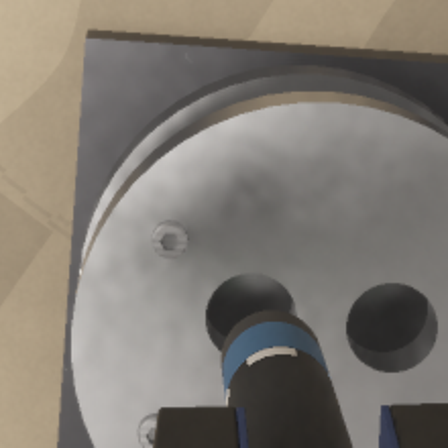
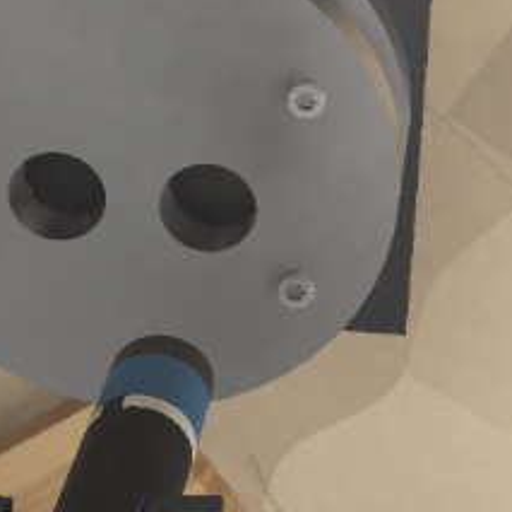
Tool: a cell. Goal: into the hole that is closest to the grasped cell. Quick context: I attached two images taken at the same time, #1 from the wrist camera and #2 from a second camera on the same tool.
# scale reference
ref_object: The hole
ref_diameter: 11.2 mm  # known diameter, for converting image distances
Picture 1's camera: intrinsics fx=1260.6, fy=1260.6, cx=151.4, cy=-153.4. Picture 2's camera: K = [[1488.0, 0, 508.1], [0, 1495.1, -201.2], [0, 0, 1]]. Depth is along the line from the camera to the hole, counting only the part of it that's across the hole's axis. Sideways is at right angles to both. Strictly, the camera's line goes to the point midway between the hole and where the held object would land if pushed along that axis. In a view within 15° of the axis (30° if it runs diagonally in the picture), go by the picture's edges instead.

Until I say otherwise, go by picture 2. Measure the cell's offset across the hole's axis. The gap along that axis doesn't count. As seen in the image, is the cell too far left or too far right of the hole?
Too far right

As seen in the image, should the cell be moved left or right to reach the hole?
Left

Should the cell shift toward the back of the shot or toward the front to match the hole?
Toward the front

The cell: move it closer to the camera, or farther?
Closer

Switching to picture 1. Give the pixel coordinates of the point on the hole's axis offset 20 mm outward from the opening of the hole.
[266, 397]

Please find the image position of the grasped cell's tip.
[271, 358]

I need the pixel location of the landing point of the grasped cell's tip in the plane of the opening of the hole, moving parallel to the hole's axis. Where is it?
[253, 272]

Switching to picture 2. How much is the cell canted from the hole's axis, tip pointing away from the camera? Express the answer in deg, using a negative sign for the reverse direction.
-1

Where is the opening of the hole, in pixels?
[207, 208]

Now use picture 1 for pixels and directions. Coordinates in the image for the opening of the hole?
[251, 318]

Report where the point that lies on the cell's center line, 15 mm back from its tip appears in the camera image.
[287, 429]

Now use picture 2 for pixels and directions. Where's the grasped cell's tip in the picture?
[163, 377]

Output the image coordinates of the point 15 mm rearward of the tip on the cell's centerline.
[126, 484]

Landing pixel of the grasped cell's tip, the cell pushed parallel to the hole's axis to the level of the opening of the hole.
[207, 252]
